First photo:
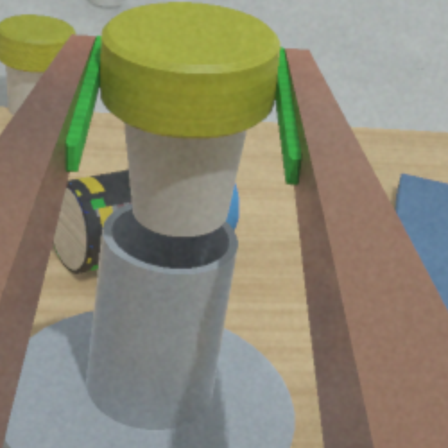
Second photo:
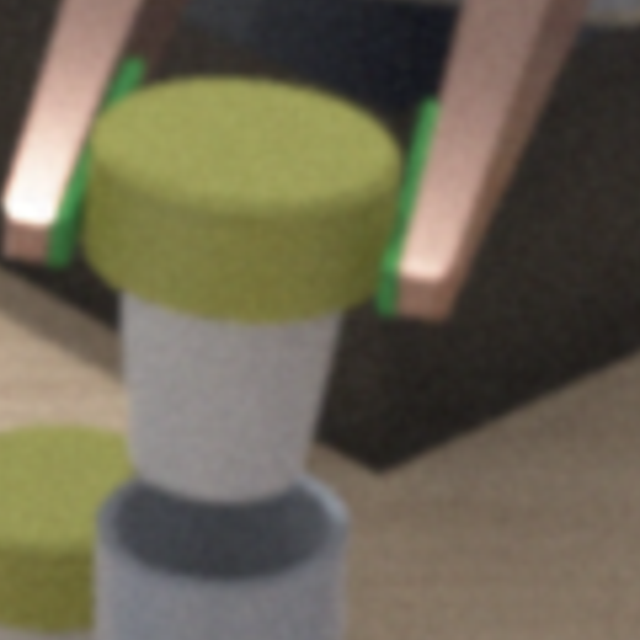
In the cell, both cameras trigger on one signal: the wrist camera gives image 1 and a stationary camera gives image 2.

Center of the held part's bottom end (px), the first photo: (180, 210)
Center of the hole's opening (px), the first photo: (170, 234)
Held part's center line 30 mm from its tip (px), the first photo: (190, 50)
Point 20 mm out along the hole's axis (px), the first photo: (184, 134)
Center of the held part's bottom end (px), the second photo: (215, 457)
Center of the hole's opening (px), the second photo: (222, 522)
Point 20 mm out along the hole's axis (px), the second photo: (225, 338)
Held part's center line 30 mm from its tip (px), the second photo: (244, 172)
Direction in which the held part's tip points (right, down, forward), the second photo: [-0.10, 0.90, 0.42]
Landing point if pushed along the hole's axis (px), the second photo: (215, 513)
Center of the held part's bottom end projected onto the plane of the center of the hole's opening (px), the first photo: (176, 240)
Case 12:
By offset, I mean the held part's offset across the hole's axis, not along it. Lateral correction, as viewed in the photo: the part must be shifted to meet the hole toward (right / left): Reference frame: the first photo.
Left
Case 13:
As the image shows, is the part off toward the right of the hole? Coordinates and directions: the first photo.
Yes
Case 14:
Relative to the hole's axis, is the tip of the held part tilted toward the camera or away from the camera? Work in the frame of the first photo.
Away
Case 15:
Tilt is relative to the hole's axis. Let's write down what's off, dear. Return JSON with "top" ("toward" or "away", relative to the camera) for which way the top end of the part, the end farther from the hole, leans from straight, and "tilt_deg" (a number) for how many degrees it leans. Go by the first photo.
{"top": "toward", "tilt_deg": 2}
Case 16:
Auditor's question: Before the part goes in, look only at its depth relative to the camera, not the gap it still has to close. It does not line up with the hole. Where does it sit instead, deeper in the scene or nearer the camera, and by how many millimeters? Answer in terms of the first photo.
Nearer the camera, 1.5 mm
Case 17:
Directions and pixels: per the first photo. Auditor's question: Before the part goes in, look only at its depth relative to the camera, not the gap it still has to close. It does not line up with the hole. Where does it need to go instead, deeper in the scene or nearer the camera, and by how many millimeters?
Deeper in the scene, 1.5 mm
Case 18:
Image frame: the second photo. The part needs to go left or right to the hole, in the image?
Right
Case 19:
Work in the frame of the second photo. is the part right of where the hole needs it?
no
